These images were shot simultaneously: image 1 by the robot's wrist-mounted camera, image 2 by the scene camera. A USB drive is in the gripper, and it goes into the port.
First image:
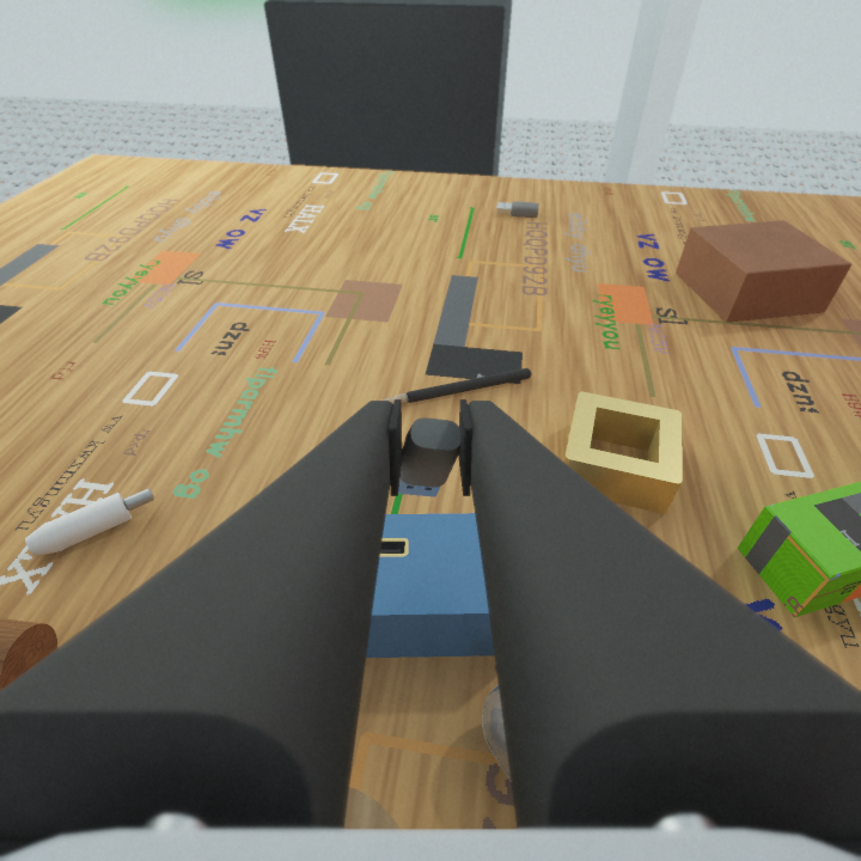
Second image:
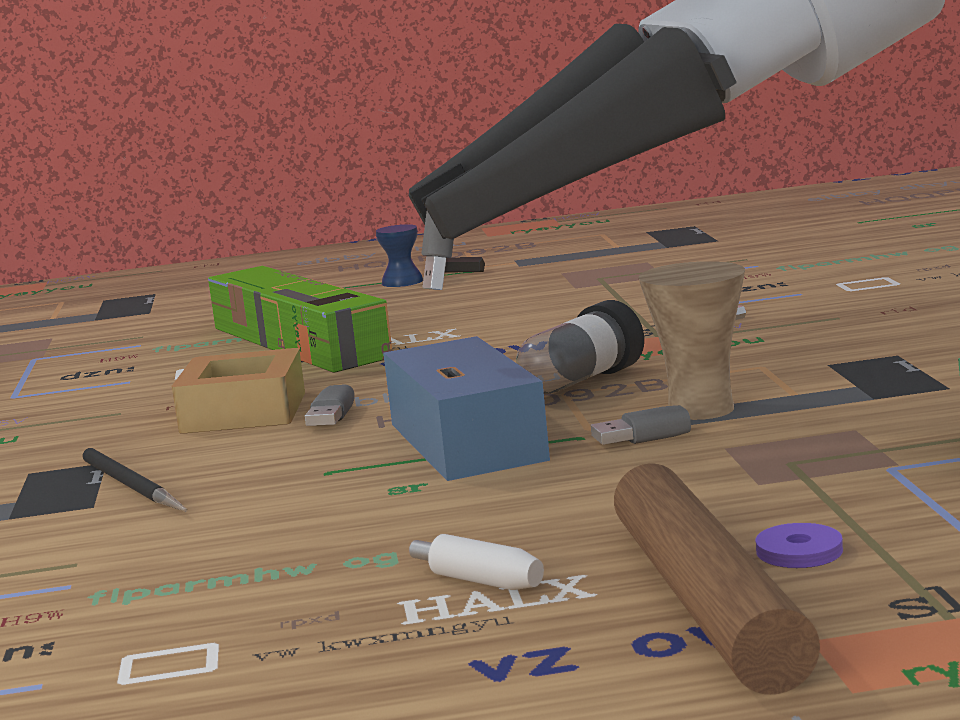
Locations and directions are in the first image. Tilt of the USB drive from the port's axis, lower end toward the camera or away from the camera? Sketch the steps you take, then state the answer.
Lower end at [416, 488]
30 mm back along its center line: [433, 440]
If it were straight, that would be at [414, 413]
The difference has a component of 23.5 px toward the camera
At about 2.68 px/mm, that's 23.5 / 2.68 = 8.8 mm
Its back end leans asin(8.8 / 30) = 17° that way, so its lower end points away from the camera
=> away
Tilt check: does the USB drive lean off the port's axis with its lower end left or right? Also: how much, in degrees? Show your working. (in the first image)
Lower end at [416, 488]
30 mm back along its center line: [433, 440]
If it were straight, that would be at [414, 413]
The difference has a component of 16.5 px right
At about 3.9 px/mm, that's 16.5 / 3.9 = 4.2 mm
Its back end leans asin(4.2 / 30) = 8° that way, so its lower end points left
=> left, 8 deg
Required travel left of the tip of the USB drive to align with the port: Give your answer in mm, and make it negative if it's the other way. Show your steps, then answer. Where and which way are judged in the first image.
Lower end at [416, 488], port at [386, 547]
Gap along the axis ≈ 29.2 mm
Pushed straight in, it lands at [418, 545]
Its miss has a component of 31.9 px right
Scale that way ≈ 2.99 px/mm
Offset = 31.9 / 2.99 = 10.7 mm
=> 10.7
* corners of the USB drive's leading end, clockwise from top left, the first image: [397, 480], [436, 483], [436, 497], [396, 493]
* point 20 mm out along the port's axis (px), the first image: [382, 510]
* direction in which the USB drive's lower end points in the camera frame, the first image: [-0.17, 0.49, 0.85]
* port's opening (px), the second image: [450, 372]
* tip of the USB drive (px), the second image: [432, 289]
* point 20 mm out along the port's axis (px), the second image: [444, 319]
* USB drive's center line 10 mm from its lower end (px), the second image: [435, 261]
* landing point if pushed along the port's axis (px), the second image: [440, 366]
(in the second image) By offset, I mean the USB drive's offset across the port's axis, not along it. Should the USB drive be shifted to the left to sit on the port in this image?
No
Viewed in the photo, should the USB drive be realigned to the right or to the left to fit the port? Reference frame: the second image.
Right
